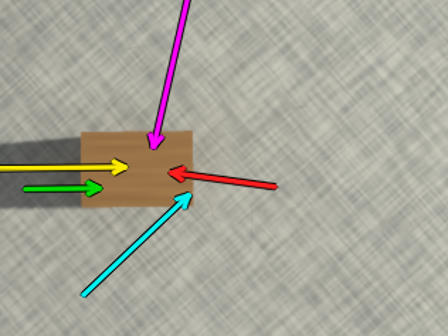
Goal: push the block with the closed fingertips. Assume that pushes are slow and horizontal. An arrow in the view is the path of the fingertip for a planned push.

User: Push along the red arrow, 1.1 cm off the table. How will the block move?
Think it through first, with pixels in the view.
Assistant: The push goes from (274, 186) to (171, 172).
In the view, it goes mostly left.
The center of mass is at (134, 168).
The push's line passes through the center of mass.
Pushing left, through the center of mass, slides it with almost no turn.
Answer: It slides along with almost no turn.
